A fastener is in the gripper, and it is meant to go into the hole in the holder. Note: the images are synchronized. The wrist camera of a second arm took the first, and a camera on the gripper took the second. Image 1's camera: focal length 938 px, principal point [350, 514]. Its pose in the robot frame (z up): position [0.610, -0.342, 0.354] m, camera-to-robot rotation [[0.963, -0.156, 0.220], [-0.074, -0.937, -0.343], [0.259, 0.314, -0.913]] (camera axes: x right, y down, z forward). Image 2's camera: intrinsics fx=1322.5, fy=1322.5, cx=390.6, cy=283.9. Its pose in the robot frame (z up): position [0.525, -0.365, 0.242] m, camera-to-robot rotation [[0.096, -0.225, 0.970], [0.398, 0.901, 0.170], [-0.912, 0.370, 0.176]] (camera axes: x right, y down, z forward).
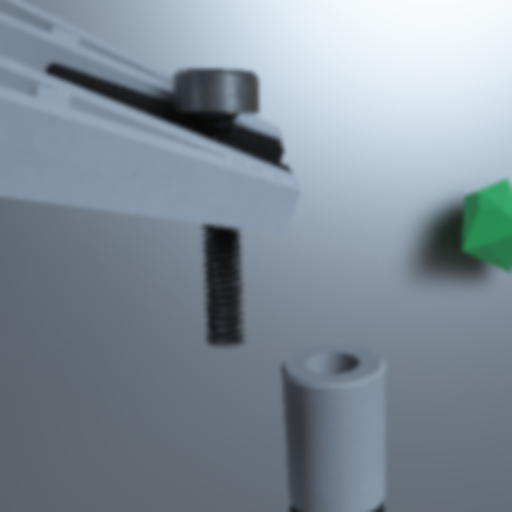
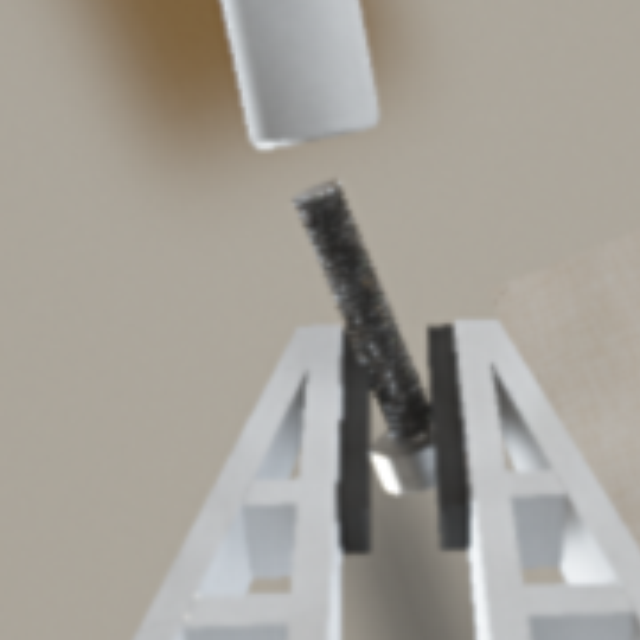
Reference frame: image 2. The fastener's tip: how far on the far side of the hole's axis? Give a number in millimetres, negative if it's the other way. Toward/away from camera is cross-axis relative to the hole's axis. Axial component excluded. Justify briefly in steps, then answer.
Image 2: tip at [315, 189], hole at [316, 134]
Image 1: tip at [225, 343], hole at [333, 363]
Let g be the gap along the axis, d the offset away from image 2's camera, and s the offset to the right in image 2
s ≈ -0.9 mm
In image 2 it looks 4.0 mm out along the axis: 1.0 g - 0.09 d = 4.0
In image 1 it looks -10.5 mm across the axis (right is positive): 1.0 d - 0.07 s = -10.5
Solving: g = 3.0 mm, d = -10.6 mm
So: -10.6
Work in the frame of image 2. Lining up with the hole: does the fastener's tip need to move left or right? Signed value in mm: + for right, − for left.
0.9
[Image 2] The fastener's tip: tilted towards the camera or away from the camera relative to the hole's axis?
towards
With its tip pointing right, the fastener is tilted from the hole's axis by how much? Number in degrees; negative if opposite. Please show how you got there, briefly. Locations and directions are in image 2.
Tip at [315, 189]
20 mm back along its center line: [412, 424]
If it were straight, that would be at [364, 443]
The difference has a component of 50.9 px right
At about 12.91 px/mm, that's 50.9 / 12.91 = 3.9 mm
Its back end leans asin(3.9 / 20) = 11° that way, so its tip points left
So: -11
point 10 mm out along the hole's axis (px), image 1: [330, 266]
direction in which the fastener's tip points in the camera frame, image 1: [-0.01, 0.93, 0.36]
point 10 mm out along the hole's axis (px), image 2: [339, 253]
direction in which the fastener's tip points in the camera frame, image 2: [-0.37, -0.90, -0.25]
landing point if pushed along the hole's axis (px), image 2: [307, 149]
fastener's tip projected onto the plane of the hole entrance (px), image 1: [228, 372]
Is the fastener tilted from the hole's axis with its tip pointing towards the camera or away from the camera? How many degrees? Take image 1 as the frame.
11° towards
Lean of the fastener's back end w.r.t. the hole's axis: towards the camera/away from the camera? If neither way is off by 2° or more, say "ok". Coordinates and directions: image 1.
away
